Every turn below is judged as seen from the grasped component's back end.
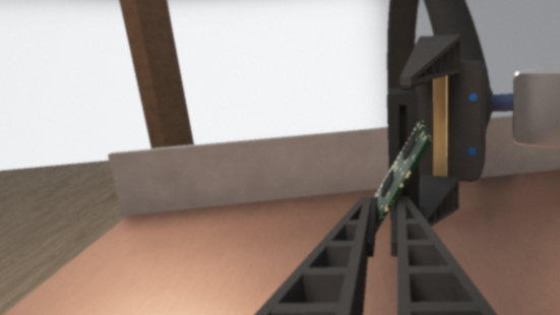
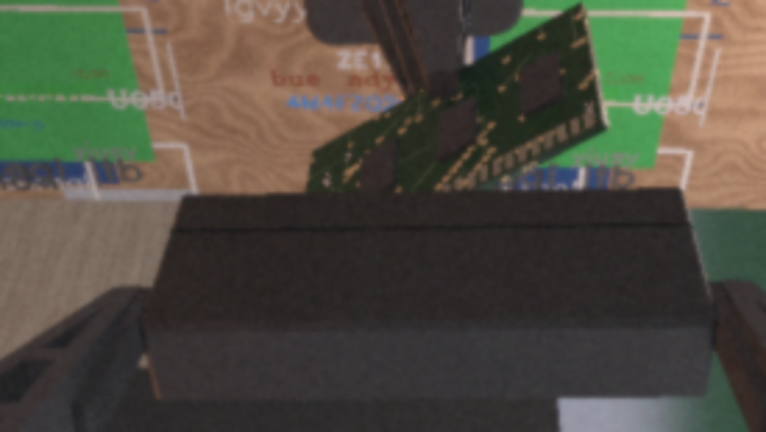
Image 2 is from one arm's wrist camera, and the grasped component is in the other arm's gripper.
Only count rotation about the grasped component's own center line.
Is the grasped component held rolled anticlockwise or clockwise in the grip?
Clockwise
